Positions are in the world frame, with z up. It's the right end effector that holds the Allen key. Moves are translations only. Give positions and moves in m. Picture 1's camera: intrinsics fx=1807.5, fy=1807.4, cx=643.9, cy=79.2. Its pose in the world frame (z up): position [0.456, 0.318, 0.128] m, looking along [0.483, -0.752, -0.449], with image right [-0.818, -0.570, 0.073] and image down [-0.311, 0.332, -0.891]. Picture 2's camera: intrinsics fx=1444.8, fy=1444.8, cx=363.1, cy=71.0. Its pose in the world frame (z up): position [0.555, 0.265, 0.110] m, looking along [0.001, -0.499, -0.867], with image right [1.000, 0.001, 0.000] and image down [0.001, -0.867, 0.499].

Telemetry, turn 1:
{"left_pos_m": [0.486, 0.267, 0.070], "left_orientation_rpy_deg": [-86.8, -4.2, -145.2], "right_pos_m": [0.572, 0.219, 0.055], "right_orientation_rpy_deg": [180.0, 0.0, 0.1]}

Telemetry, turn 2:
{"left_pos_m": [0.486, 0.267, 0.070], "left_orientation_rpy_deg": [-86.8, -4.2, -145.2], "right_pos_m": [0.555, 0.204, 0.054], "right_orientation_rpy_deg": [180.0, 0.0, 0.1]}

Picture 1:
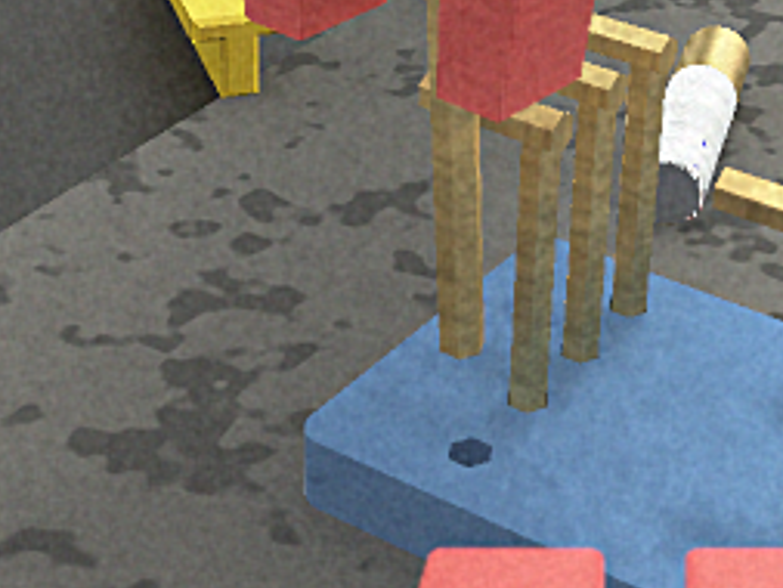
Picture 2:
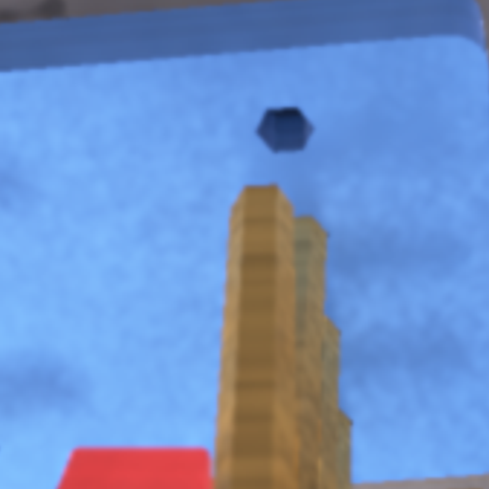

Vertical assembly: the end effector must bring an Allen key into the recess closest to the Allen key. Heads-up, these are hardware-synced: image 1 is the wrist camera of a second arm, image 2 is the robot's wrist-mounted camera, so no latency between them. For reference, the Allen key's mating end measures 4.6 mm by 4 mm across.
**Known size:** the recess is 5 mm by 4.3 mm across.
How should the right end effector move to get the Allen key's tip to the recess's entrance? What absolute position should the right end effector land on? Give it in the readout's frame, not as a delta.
[0.556, 0.201, 0.039]
